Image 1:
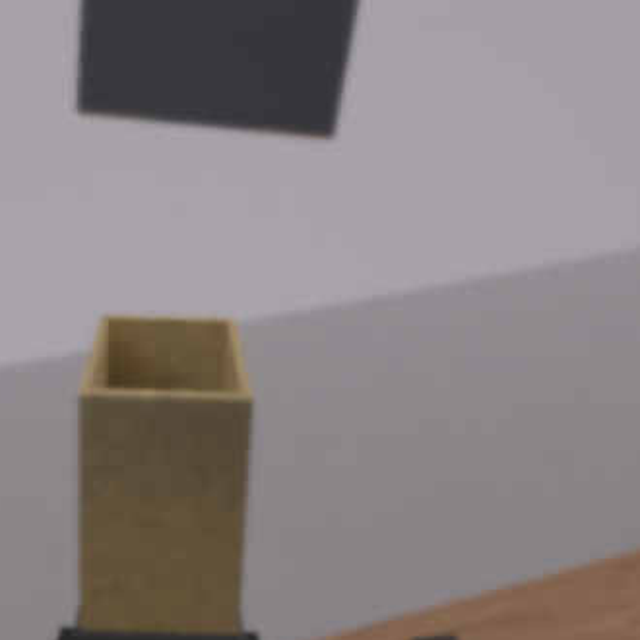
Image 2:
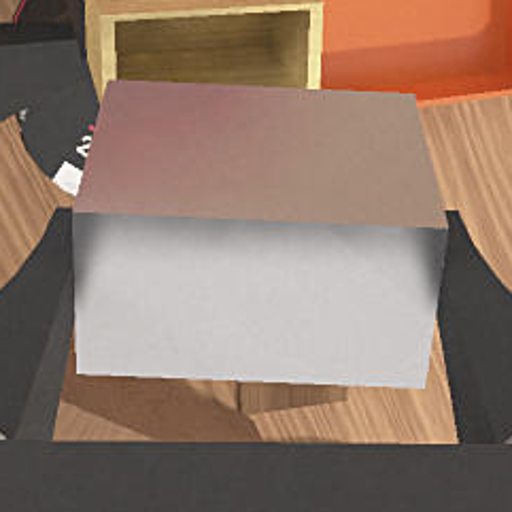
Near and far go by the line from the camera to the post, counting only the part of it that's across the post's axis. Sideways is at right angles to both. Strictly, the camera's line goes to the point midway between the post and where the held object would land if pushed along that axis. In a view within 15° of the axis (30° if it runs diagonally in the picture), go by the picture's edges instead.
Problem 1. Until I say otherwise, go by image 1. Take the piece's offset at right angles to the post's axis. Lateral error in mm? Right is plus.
2.8 mm
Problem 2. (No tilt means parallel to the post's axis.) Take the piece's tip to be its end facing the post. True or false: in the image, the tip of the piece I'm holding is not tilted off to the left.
False
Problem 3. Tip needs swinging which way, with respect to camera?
Toward the camera.
